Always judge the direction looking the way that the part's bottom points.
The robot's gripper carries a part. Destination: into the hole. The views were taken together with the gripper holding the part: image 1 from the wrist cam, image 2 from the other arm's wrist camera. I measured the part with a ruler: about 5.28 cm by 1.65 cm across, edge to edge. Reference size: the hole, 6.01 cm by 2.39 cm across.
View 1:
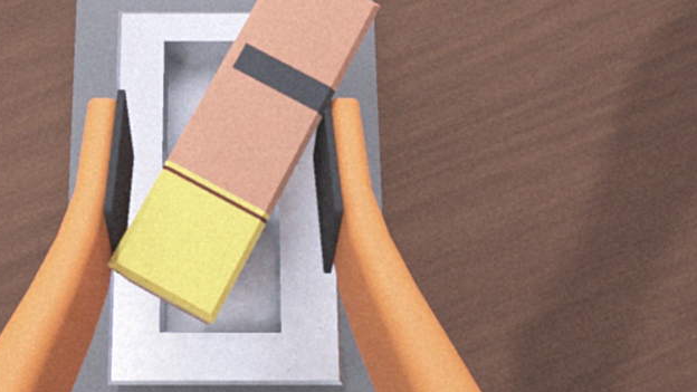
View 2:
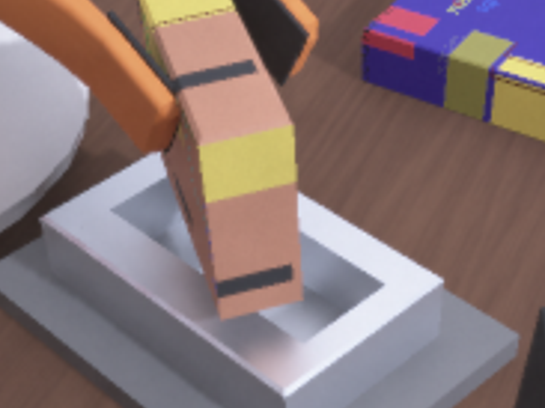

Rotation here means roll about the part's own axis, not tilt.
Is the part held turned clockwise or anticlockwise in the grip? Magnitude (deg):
28.2° clockwise
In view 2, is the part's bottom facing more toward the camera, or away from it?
away
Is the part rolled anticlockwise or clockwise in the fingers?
clockwise
